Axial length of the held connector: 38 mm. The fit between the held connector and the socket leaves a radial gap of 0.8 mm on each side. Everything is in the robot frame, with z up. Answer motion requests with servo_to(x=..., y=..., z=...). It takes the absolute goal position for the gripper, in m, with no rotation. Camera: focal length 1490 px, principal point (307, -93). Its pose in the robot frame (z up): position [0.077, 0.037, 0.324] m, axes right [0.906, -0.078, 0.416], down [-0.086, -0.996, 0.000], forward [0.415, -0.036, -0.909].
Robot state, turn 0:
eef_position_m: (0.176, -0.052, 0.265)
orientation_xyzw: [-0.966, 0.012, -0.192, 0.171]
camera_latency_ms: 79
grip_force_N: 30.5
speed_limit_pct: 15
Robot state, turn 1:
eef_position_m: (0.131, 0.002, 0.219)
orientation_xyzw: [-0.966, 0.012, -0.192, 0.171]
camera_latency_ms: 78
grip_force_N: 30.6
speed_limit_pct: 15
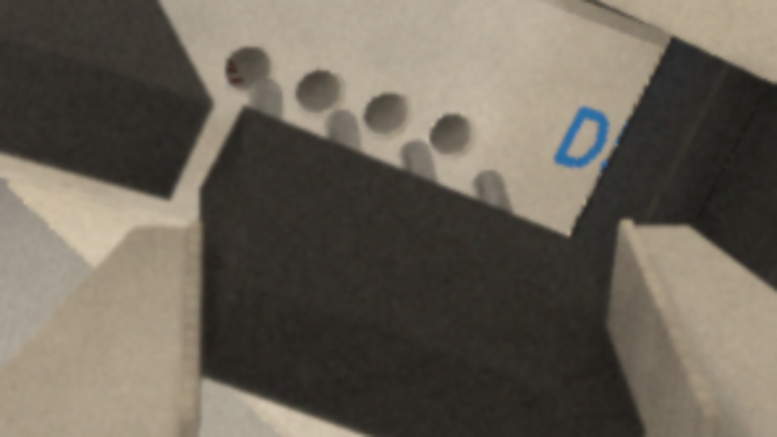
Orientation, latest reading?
[-0.966, 0.012, -0.192, 0.171]
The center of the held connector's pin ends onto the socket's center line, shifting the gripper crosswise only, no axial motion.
servo_to(x=0.131, y=0.002, z=0.219)
